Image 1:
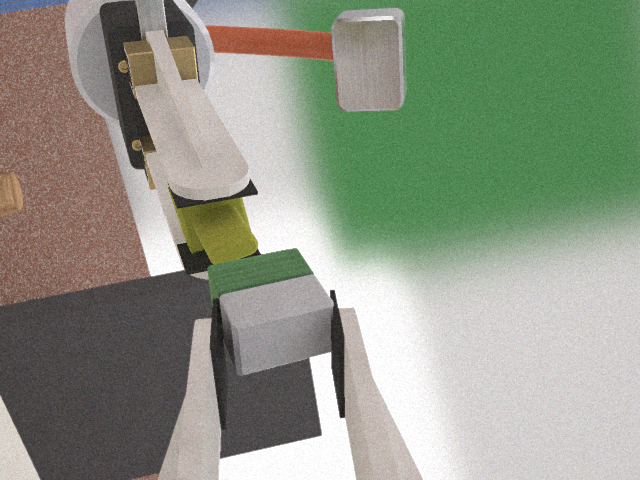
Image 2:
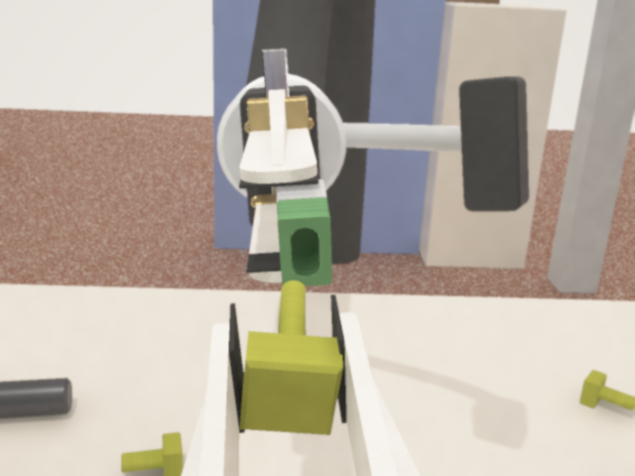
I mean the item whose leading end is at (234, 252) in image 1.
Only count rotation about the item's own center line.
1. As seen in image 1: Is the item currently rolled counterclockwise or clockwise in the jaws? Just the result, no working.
Counterclockwise
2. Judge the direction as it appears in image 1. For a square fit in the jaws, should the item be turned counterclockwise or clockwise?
Clockwise
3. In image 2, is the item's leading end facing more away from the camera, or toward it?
Away
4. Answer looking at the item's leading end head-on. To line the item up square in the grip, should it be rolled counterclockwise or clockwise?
Clockwise
